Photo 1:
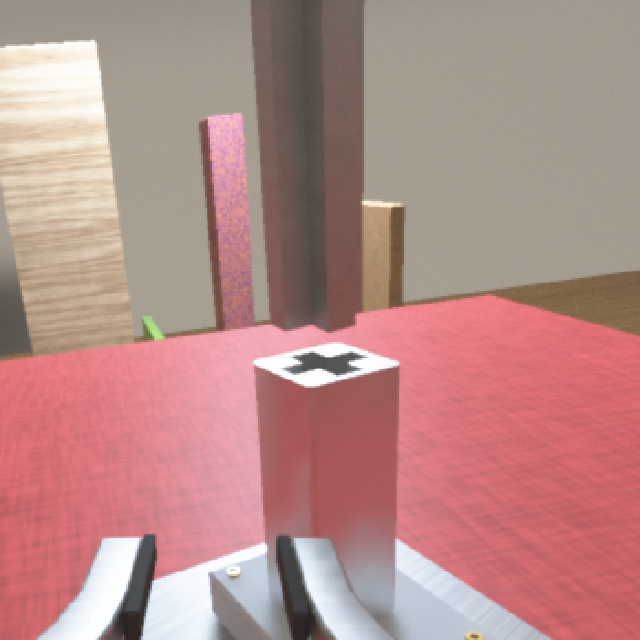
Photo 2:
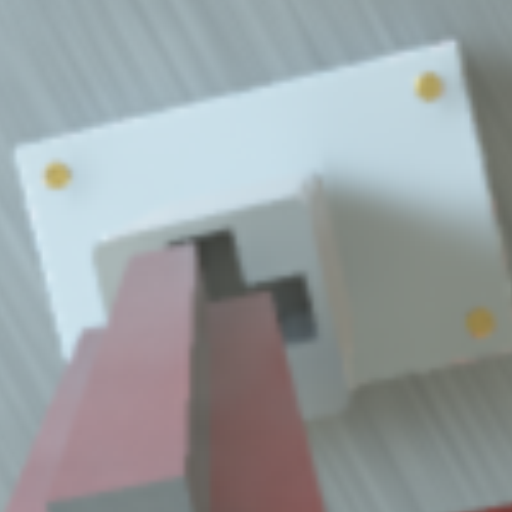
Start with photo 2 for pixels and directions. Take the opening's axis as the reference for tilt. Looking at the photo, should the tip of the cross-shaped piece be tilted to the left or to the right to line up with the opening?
To the right.
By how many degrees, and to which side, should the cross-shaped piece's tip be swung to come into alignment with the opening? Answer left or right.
5 degrees, right
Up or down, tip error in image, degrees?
Up 2°
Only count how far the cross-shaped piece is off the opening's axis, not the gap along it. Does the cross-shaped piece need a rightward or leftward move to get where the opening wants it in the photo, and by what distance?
Rightward, 3 mm
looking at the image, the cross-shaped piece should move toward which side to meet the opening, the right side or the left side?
the right side
